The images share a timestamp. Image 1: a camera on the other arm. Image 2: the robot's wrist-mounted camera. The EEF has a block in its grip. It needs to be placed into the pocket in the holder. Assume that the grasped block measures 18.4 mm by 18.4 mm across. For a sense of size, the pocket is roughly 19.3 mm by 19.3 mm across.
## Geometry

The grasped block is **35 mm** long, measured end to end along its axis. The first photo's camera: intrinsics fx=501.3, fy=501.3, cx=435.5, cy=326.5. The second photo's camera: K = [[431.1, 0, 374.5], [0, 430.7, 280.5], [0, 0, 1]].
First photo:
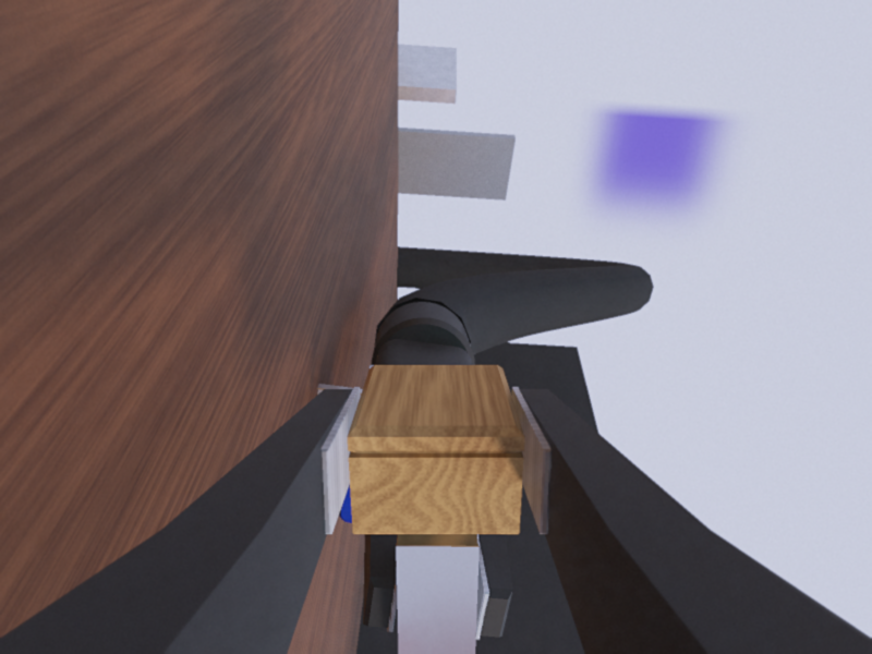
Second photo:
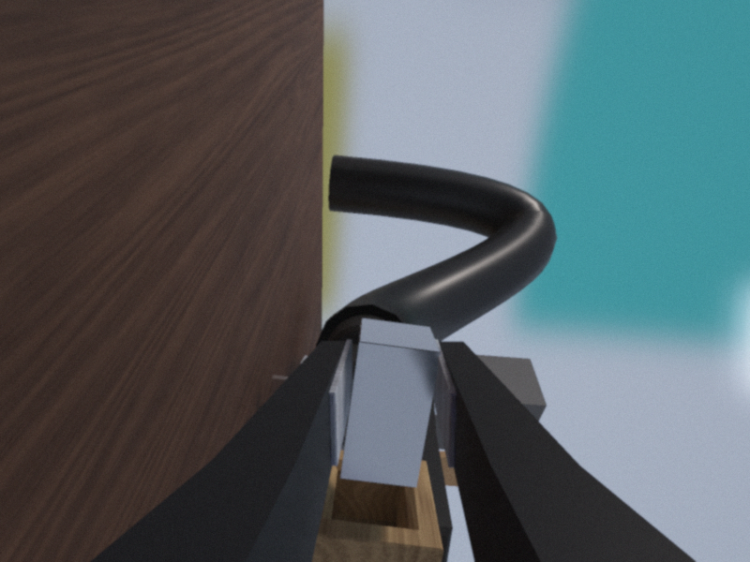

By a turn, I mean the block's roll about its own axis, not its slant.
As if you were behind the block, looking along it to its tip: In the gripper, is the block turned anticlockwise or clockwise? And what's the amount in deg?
Anticlockwise, 2 degrees
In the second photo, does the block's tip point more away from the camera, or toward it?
Away
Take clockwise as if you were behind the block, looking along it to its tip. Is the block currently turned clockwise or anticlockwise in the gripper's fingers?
Anticlockwise
